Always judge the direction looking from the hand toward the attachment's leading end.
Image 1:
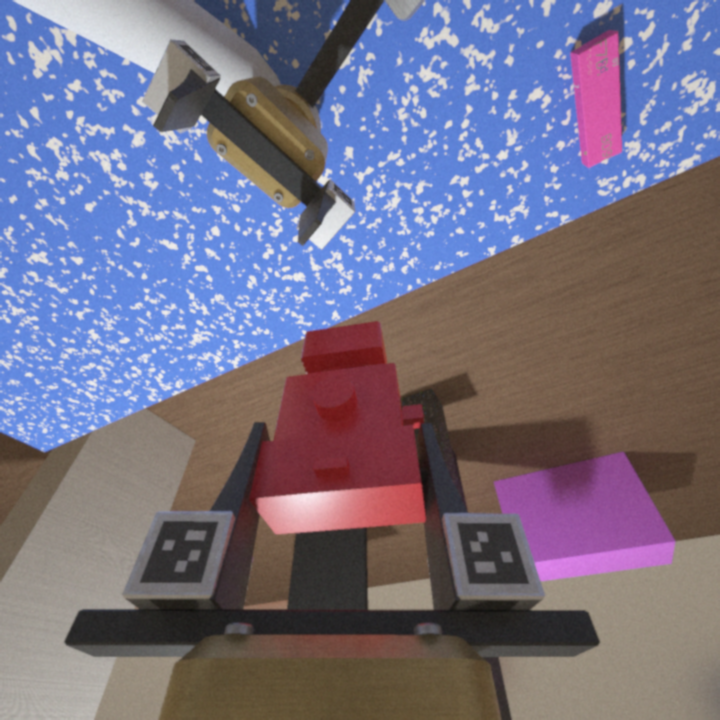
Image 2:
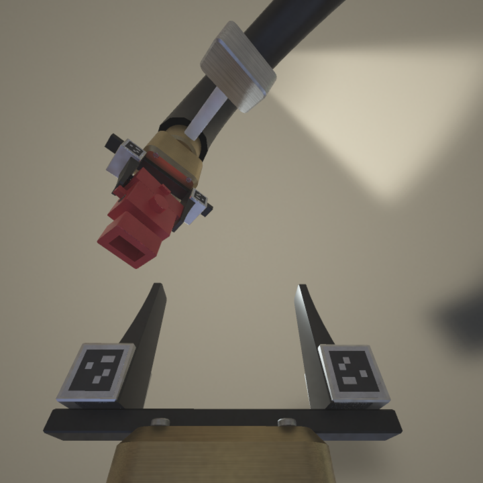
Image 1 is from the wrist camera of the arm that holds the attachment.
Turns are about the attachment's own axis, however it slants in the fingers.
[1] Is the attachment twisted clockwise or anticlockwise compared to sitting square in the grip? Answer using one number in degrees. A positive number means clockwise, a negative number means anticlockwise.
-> -11
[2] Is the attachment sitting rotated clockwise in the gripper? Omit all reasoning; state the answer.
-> No
